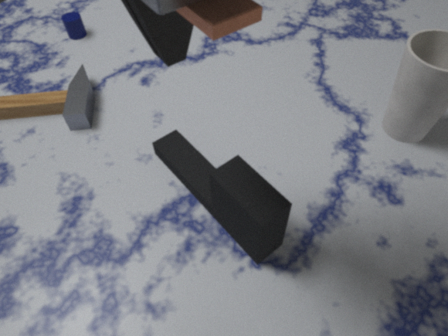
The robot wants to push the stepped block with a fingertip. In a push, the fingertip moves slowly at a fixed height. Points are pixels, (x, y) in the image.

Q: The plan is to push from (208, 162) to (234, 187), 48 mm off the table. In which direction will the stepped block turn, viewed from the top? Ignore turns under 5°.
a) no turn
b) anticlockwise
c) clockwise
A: a
